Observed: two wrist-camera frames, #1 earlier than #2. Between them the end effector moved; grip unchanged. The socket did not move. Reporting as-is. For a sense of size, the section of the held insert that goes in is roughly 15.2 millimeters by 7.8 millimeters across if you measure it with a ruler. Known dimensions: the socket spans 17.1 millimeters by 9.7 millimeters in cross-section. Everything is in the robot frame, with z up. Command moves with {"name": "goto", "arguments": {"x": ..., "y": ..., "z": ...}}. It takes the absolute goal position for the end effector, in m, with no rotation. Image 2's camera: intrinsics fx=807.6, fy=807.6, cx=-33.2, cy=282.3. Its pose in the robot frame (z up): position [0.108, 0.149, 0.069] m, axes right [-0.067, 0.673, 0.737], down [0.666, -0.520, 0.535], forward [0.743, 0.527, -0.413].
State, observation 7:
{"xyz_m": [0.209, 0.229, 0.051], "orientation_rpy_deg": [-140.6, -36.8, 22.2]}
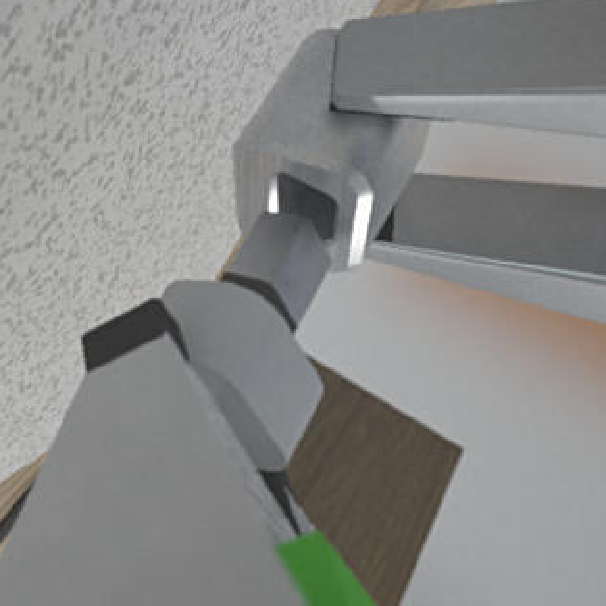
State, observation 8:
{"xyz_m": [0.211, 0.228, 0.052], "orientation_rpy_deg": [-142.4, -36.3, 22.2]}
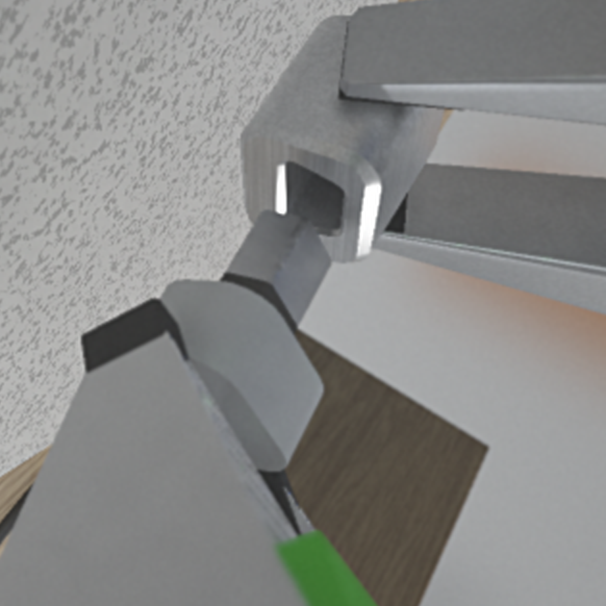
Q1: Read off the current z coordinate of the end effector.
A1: 0.052 m
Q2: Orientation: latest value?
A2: [-142.4, -36.3, 22.2]
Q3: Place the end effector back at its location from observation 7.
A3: {"name": "goto", "arguments": {"x": 0.209, "y": 0.229, "z": 0.051}}
